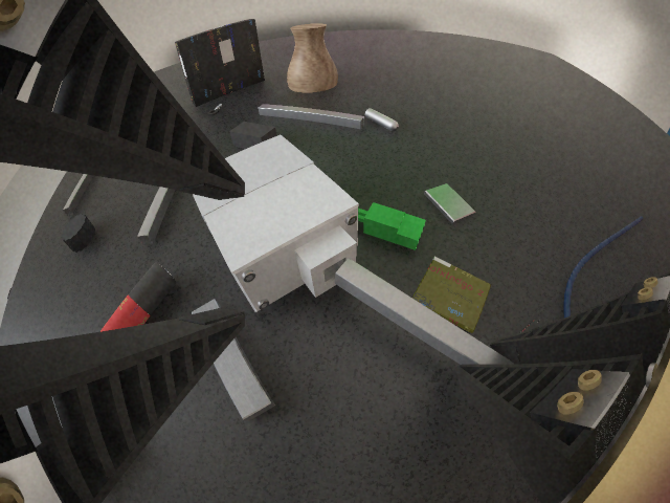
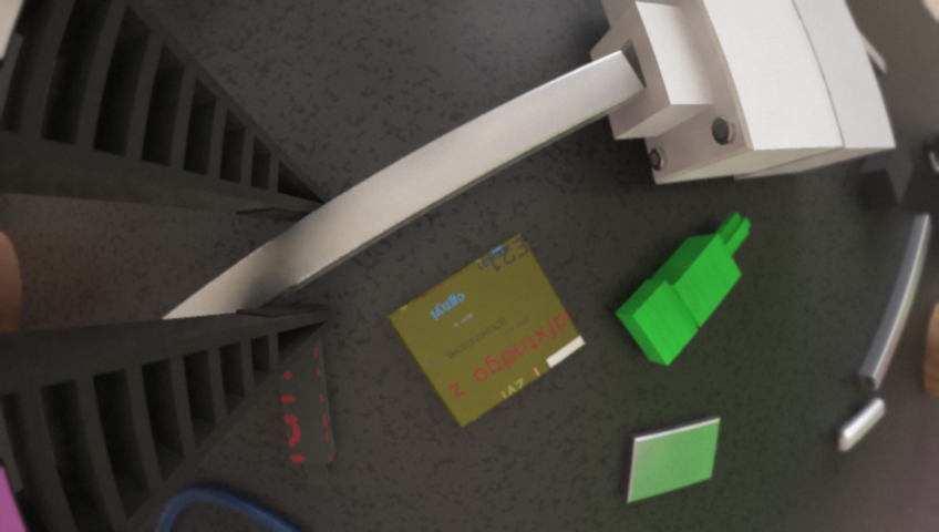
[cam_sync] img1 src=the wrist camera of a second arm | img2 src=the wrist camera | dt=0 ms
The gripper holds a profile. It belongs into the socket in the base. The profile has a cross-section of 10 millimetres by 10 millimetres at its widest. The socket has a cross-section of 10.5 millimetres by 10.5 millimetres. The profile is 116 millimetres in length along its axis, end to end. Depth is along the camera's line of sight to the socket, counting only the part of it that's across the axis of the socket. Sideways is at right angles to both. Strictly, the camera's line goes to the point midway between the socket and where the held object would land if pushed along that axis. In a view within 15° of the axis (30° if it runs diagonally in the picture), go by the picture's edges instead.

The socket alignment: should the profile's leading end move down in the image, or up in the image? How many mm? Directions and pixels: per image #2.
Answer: 1.0 mm up
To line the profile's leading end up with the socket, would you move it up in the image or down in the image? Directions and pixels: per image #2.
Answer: Up
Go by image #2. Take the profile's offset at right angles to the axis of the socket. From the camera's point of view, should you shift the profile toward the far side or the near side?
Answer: The far side
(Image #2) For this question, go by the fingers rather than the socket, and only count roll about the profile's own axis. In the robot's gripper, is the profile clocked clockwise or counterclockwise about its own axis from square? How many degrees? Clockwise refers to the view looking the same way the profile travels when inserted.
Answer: 2.5° clockwise
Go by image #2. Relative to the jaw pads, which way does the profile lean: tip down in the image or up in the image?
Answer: Up
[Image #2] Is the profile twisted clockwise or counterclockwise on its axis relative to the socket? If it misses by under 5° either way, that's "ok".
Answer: ok
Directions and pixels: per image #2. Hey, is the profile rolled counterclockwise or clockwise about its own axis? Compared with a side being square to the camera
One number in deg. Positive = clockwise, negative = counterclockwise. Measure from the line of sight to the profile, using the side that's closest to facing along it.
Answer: -9.2
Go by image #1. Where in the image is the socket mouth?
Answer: [335, 271]
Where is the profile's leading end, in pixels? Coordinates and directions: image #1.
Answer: [341, 270]
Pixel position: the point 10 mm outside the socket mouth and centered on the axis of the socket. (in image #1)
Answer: [348, 286]
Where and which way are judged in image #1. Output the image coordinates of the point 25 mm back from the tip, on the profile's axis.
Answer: [388, 301]
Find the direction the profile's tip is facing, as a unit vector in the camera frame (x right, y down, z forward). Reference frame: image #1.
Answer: [-0.81, -0.52, 0.27]
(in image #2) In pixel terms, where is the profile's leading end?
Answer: [623, 78]
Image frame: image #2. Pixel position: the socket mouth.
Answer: [625, 73]
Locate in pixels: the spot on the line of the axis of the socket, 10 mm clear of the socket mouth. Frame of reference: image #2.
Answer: [586, 74]
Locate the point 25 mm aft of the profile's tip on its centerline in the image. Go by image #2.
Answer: [527, 125]
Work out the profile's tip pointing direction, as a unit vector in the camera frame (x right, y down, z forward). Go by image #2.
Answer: [0.87, -0.50, 0.03]
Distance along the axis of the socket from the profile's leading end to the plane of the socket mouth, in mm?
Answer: 2.3 mm
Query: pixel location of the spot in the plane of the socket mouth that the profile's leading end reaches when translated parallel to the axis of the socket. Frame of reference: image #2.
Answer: [631, 78]
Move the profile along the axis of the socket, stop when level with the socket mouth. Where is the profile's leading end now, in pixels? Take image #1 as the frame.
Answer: [338, 267]
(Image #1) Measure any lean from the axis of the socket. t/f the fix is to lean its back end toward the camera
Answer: true
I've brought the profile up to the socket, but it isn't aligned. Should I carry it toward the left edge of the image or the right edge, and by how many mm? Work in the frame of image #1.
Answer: The left edge, 2.4 mm
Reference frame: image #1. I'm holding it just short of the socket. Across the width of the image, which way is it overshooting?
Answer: To the right.
